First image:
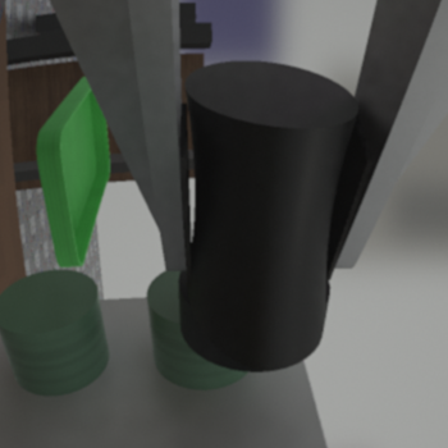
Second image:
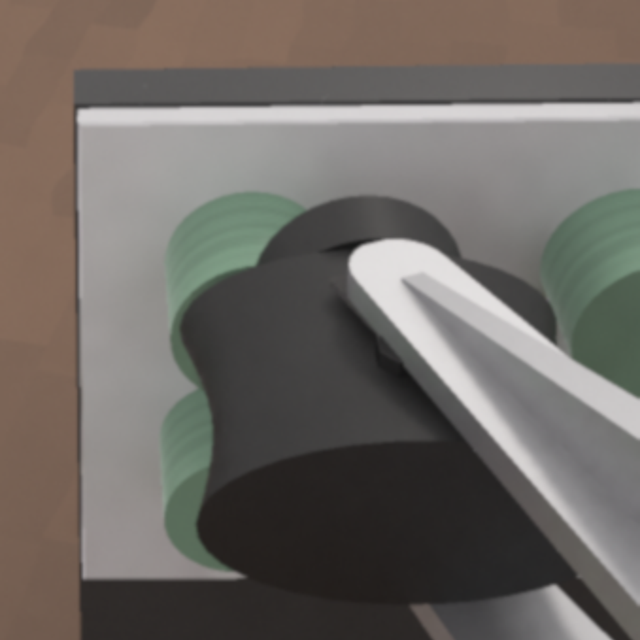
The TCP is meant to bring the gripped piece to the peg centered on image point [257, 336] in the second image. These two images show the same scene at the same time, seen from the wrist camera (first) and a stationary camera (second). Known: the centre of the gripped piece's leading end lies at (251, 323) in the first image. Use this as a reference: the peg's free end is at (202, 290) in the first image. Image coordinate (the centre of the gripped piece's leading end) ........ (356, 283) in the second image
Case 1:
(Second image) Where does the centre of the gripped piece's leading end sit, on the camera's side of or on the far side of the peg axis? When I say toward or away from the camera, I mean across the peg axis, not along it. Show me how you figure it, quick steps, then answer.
The second image: leading end at (356, 283), peg at (257, 336)
The first image: leading end at (251, 323), peg at (202, 290)
Let g be the gap along the axis, d the offset away from the second image's camera, and s the offset to the right in the second image
s ≈ 14.6 mm
In the second image it looks -5.3 mm out along the axis: 0.62 g + 0.78 d - 0.04 s = -5.3
In the first image it looks -6.8 mm out along the axis: 0.82 g - 0.14 d - 0.55 s = -6.8
Solving: g = 0.4 mm, d = -6.4 mm
So: Camera's side
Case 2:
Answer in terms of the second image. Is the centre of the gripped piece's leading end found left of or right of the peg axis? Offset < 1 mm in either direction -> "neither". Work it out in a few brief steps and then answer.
Leading end at (356, 283), peg at (257, 336)
Gap along the axis ≈ 0.4 mm
Pushed straight on, it lands at (355, 281)
Its miss has a component of 106.5 px right
Scale that way ≈ 7.31 px/mm
Offset = 106.5 / 7.31 = 14.6 mm
So: Right
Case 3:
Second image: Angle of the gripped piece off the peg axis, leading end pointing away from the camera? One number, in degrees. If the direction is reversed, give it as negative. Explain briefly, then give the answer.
If it were straight, the gripped piece would be seen about 37° from end-on
It's seen about 36° from end-on
Its rear end leans 37 - 36 = 1° towards the camera, so its leading end points away from the camera
So: +1
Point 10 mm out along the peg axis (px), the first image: (201, 251)
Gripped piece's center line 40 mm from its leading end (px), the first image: (265, 127)
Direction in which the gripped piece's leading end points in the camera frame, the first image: [-0.04, 0.76, 0.65]
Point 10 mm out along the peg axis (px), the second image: (264, 381)
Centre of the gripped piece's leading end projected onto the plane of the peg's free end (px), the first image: (251, 325)
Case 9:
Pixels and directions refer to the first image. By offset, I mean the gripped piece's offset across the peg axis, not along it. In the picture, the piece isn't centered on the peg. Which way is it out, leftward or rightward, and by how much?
Rightward, 10.4 mm
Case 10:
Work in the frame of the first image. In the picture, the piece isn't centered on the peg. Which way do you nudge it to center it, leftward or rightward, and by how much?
Leftward, 10.4 mm
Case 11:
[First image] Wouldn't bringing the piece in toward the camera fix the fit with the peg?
No
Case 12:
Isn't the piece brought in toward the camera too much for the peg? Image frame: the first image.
Yes
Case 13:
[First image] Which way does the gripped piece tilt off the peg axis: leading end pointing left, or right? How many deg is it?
Left, 1°
